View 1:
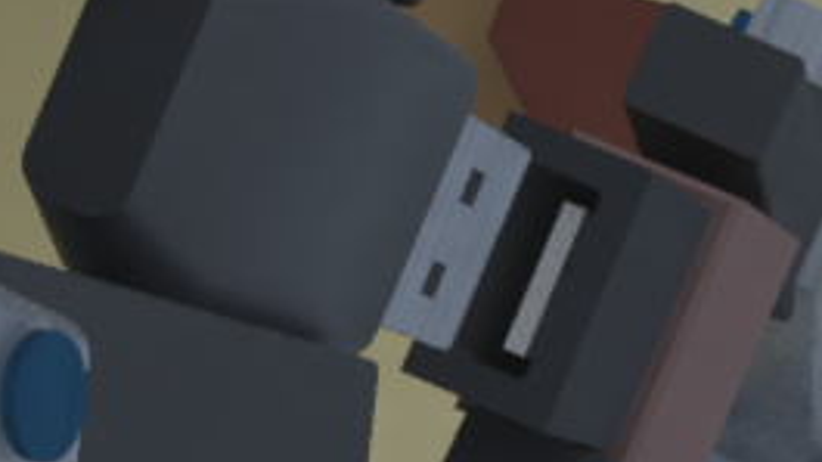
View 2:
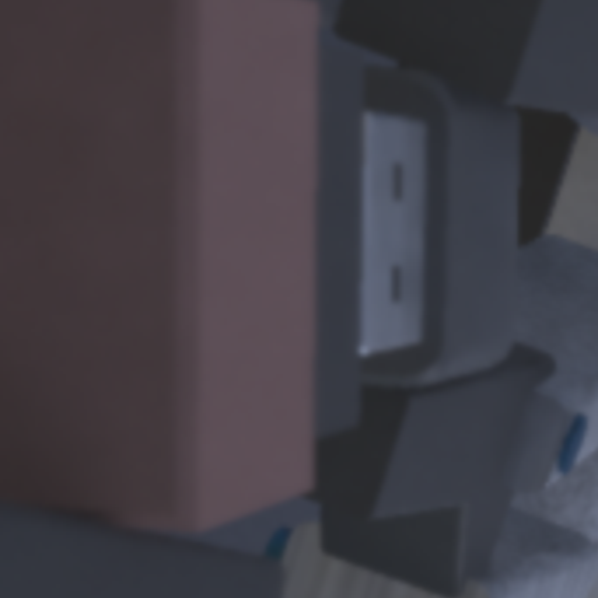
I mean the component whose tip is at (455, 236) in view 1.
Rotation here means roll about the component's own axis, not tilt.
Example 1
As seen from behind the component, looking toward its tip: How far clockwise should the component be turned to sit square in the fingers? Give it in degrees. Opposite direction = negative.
-16

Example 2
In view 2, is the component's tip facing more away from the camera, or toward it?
toward

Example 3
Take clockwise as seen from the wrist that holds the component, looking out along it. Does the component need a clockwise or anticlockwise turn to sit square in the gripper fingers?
anticlockwise
